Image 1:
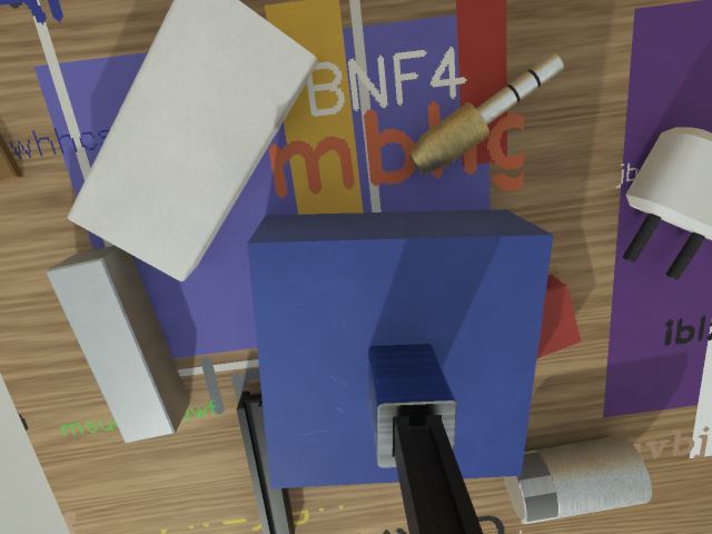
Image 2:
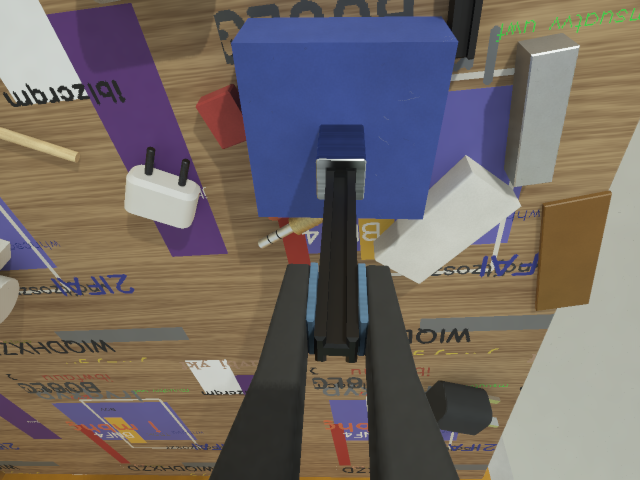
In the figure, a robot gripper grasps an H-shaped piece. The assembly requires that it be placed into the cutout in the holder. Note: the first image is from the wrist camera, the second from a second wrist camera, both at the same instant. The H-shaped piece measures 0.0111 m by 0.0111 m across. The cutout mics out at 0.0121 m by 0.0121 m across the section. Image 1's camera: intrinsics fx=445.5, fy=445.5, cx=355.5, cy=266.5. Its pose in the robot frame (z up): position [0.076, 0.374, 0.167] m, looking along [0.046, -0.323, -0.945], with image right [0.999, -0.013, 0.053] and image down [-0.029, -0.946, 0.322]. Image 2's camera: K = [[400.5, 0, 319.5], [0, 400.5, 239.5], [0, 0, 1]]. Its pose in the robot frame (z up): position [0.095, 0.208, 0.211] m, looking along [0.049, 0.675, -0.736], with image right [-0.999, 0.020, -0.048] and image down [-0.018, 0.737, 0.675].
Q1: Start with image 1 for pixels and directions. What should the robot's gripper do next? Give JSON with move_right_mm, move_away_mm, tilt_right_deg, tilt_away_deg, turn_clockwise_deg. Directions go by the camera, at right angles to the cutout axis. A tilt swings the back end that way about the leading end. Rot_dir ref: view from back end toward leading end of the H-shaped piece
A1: {"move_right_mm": -0.1, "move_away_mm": 0.4, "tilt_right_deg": 0, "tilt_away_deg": -1, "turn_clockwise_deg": 0}
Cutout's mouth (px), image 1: [416, 436]
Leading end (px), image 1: [416, 435]
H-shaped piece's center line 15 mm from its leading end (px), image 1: [429, 483]
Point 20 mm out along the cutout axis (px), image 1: [434, 502]
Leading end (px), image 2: [340, 181]
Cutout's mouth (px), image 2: [340, 180]
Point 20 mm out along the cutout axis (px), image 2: [340, 212]
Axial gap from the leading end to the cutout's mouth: 0.2 mm
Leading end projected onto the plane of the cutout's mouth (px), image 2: [340, 181]
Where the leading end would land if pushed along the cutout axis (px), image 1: [416, 434]
